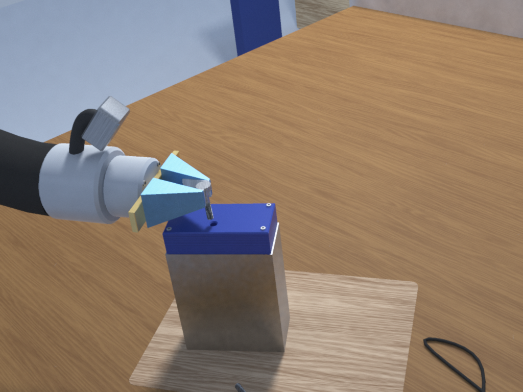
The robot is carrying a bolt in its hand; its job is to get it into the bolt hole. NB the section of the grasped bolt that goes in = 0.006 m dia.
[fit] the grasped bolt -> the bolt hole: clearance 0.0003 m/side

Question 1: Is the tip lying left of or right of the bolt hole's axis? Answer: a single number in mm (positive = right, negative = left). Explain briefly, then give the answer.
Tip at (210, 218), bolt hole at (213, 223)
Gap along the axis ≈ 6.6 mm
Pushed straight in, it lands at (211, 224)
Its miss has a component of 1.9 px left
Scale that way ≈ 1.06 px/mm
Offset = 1.9 / 1.06 = 1.8 mm
=> -1.8

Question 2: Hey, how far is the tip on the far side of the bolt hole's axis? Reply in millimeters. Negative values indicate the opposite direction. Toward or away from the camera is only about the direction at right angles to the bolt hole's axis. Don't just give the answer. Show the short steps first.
Tip at (210, 218), bolt hole at (213, 223)
Gap along the axis ≈ 6.6 mm
Pushed straight in, it lands at (211, 224)
Its miss has a component of 0.2 px toward the camera
Scale that way ≈ 0.59 px/mm
Offset = 0.2 / 0.59 = 0.3 mm
=> -0.3
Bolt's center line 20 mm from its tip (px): (206, 200)
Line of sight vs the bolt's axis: 58°
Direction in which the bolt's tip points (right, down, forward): [0.14, 0.84, 0.52]
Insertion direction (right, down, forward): [0.11, 0.84, 0.53]
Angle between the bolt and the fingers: 86°
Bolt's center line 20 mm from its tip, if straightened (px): (207, 200)
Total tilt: 2°
